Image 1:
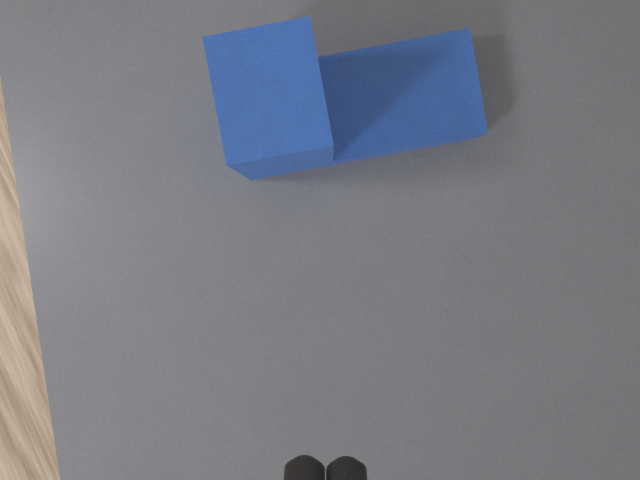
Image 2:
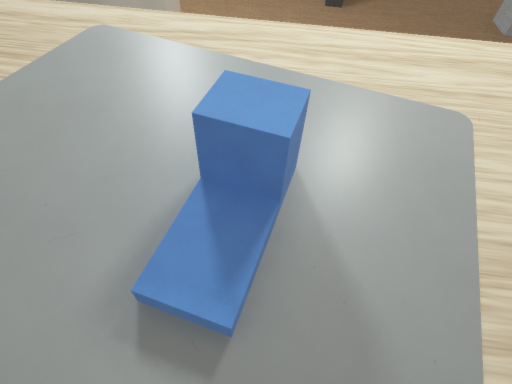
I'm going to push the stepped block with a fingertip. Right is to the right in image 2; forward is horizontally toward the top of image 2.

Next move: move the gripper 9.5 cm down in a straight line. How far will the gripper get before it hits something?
All the way
